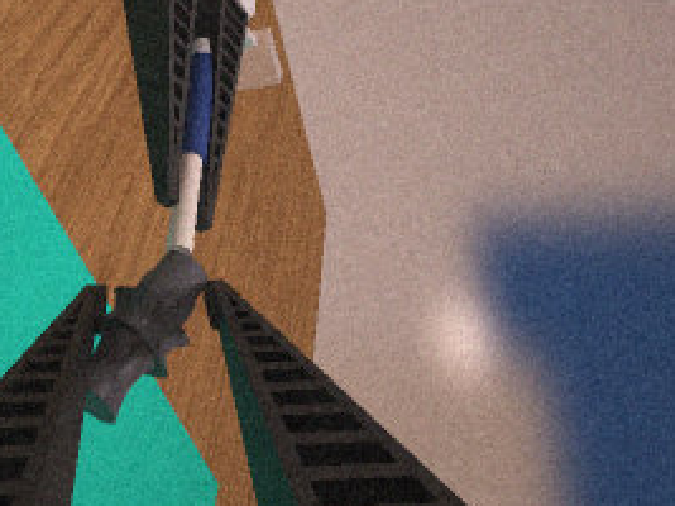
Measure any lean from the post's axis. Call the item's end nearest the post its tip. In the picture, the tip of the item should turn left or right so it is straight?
left
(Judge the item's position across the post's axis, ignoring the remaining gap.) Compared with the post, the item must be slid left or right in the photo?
Left
